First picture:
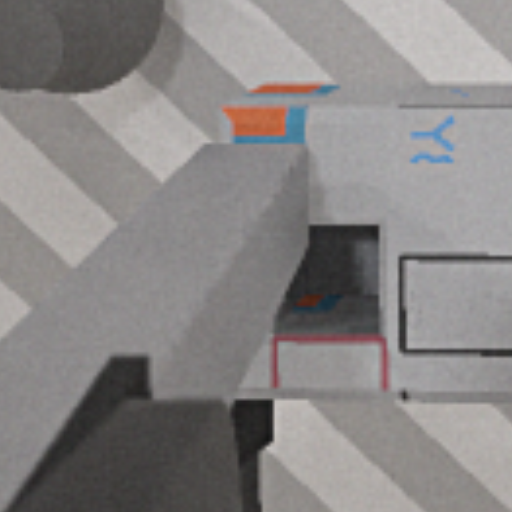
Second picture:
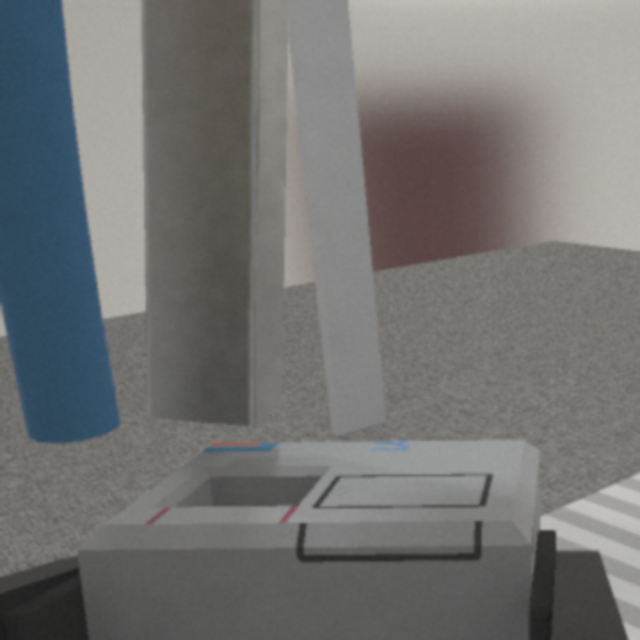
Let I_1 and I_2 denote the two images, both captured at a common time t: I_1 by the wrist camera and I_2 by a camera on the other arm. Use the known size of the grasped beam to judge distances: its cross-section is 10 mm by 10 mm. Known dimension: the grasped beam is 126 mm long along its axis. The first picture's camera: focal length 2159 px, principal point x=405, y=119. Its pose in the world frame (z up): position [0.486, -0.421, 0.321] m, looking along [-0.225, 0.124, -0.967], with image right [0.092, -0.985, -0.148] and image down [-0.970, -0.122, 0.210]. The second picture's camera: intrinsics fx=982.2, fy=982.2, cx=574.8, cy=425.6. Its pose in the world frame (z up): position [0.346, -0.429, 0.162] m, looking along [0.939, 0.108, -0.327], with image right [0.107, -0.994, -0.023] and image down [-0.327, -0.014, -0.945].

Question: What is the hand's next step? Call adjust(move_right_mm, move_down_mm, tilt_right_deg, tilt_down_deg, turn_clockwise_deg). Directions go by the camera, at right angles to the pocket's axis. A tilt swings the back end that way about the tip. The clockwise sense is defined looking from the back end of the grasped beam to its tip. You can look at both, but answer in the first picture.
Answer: adjust(5.4, 8.9, -5, 0, 0)
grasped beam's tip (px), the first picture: x=254, y=196
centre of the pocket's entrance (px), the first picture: x=322, y=281
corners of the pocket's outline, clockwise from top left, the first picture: x=265, y=226, x=377, y=226, x=379, y=337, x=267, y=336
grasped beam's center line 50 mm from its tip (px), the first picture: x=176, y=305
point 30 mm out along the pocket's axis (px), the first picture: x=259, y=353
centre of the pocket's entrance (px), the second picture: x=248, y=484
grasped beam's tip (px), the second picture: x=217, y=410
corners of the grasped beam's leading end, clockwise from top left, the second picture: x=144, y=417, x=185, y=395, x=283, y=403, x=253, y=426
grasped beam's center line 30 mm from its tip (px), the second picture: x=218, y=86
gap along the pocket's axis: 0.5 cm
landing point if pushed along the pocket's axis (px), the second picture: x=222, y=458
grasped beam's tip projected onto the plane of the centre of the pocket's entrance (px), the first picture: x=264, y=188
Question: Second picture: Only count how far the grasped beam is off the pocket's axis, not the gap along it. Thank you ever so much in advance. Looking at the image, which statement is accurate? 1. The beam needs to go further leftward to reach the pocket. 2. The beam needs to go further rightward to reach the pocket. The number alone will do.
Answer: 2
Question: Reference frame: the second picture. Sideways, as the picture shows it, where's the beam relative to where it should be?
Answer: Too far left
